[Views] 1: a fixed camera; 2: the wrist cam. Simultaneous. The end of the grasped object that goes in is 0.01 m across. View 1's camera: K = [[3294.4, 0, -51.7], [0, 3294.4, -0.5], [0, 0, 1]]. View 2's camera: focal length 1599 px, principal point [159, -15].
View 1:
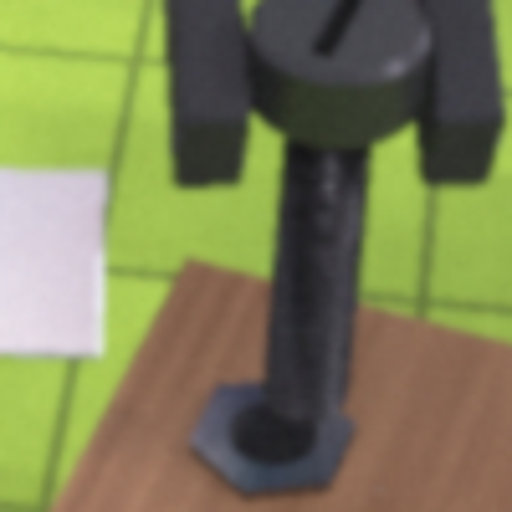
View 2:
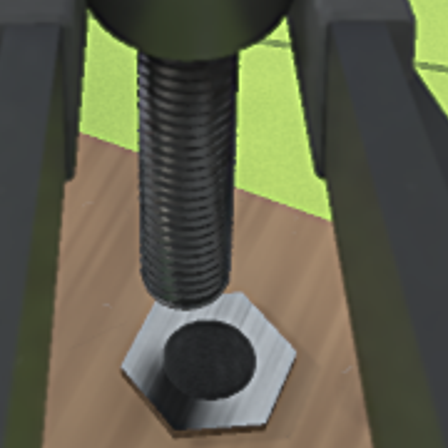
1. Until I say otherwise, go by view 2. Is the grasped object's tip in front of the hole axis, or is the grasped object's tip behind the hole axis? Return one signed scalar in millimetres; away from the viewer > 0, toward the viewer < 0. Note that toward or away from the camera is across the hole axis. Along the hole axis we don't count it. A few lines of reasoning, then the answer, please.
View 2: leading end at [185, 274], hole at [209, 359]
View 1: leading end at [304, 394], hole at [272, 433]
Let g be the gap along the axis, d the offset away from view 2's camera, and s the offset to the right in view 2
s ≈ -3.3 mm
In view 2 it looks 8.7 mm out along the axis: 0.55 g + 0.83 d + 0.01 s = 8.7
In view 1 it looks 4.6 mm out along the axis: 0.69 g - 0.72 d - 0.02 s = 4.6
Solving: g = 10.4 mm, d = 3.6 mm
Answer: 3.6
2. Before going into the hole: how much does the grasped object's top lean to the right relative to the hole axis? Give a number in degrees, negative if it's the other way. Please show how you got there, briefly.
Leading end at [185, 274]
30 mm back along its center line: [187, 92]
If it were straight, that would be at [197, 87]
The difference has a component of 9.6 px to the left
At about 10.42 px/mm, that's 9.6 / 10.42 = 0.9 mm
Its top leans asin(0.9 / 30) = 2° that way, so its leading end points to the right
Answer: -2
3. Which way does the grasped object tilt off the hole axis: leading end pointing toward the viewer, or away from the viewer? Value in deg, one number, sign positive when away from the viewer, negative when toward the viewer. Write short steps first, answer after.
Leading end at [185, 274]
30 mm back along its center line: [187, 92]
If it were straight, that would be at [197, 87]
The difference has a component of 5.1 px toward the viewer
At about 7.66 px/mm, that's 5.1 / 7.66 = 0.7 mm
Its top leans asin(0.7 / 30) = 1° that way, so its leading end points away from the viewer
Answer: 1
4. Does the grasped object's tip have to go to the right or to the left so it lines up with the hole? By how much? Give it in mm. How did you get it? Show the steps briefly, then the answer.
Leading end at [185, 274], hole at [209, 359]
Gap along the axis ≈ 10.4 mm
Pushed straight in, it lands at [181, 329]
Its miss has a component of 29.6 px to the left
Scale that way ≈ 8.88 px/mm
Offset = 29.6 / 8.88 = 3.3 mm
Answer: 3.3 mm right
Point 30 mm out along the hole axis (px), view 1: [280, 245]
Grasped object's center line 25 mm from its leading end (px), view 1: [320, 230]
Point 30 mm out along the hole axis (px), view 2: [224, 188]
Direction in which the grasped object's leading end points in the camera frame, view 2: [0.00, 0.71, 0.70]
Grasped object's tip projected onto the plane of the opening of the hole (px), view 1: [301, 456]
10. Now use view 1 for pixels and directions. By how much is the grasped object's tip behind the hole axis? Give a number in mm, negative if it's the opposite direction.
-3.5
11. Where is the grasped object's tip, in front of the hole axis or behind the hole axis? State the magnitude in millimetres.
3.5 mm in front
